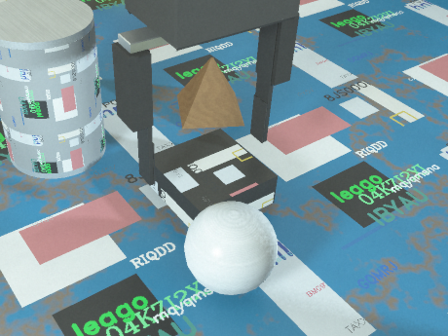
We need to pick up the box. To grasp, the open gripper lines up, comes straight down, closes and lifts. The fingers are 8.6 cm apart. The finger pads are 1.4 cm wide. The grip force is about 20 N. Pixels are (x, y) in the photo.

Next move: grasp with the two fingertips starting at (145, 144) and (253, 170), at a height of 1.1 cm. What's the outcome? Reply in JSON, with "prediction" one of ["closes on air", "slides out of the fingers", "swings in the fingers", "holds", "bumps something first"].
{"prediction": "bumps something first"}
